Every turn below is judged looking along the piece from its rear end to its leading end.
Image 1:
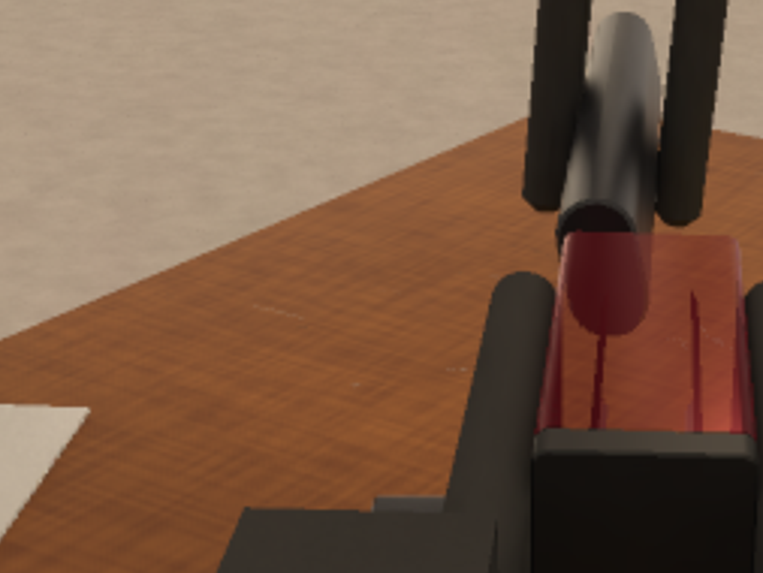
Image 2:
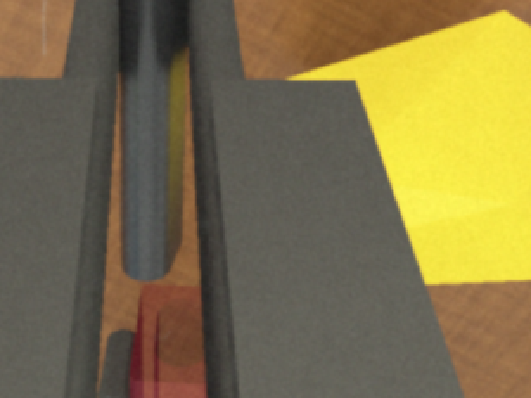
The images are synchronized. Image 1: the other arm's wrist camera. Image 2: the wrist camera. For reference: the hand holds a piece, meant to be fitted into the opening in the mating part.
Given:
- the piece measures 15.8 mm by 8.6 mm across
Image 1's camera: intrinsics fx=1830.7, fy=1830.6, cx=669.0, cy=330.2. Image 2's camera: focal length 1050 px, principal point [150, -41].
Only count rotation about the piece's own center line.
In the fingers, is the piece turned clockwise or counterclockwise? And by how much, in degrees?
Clockwise, 16°
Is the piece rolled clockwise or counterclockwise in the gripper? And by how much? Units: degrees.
Clockwise, 16°
